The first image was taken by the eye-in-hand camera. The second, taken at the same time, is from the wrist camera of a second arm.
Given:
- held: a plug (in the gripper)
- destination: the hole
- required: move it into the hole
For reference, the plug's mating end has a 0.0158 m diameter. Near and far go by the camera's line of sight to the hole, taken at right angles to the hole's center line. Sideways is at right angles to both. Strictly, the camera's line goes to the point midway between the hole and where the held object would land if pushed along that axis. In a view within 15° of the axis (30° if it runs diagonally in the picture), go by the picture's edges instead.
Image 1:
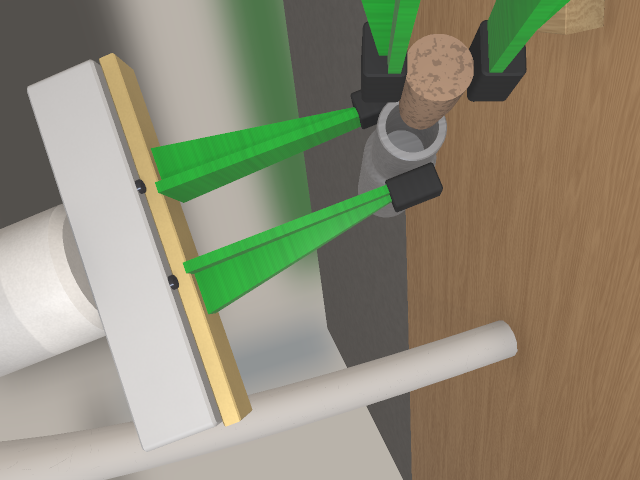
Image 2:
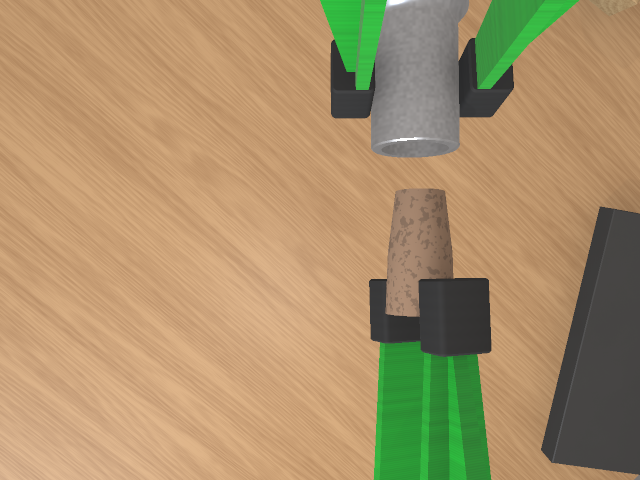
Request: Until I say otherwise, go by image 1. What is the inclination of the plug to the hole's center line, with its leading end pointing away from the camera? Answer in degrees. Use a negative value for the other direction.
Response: 0.4
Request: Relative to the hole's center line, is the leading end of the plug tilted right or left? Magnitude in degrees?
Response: 0.5° left
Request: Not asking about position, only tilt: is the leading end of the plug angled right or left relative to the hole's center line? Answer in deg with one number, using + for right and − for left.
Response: -0.5
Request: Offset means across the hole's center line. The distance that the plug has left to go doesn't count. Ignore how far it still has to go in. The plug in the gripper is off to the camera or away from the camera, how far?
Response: Away from the camera, 2.2 mm.
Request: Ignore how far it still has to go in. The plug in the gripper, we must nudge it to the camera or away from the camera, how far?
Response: To the camera, 2.2 mm.
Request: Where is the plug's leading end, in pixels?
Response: [420, 109]
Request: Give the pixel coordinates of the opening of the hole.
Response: [412, 126]
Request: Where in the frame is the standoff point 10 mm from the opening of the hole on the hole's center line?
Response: [416, 115]
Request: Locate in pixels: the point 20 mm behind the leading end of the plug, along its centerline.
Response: [431, 83]
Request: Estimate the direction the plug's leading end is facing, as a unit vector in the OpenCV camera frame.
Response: [0.01, 0.11, 0.99]
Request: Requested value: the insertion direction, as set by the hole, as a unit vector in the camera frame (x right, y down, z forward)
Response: [0.01, 0.12, 0.99]
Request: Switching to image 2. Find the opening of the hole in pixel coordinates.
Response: [414, 149]
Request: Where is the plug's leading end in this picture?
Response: [420, 191]
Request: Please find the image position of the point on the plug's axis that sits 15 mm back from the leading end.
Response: [419, 252]
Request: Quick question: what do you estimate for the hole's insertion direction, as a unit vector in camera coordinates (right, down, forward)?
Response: [0.00, -1.00, 0.06]
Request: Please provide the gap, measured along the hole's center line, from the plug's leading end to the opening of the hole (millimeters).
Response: 10.3
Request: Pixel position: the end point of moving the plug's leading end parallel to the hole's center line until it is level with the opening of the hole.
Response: [419, 150]
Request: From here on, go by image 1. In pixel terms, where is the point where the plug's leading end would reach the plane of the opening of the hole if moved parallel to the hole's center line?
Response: [415, 120]
